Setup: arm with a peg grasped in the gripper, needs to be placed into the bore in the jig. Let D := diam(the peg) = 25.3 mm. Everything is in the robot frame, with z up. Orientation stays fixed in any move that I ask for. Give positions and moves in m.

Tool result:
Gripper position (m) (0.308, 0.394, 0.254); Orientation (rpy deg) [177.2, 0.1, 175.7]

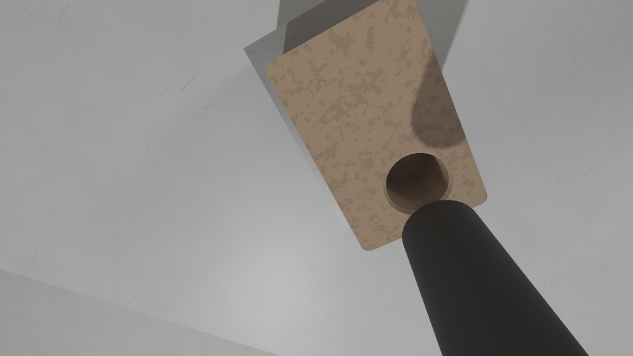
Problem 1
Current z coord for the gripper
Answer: 0.254

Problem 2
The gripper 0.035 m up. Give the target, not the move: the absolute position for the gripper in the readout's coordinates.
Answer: (0.308, 0.394, 0.289)
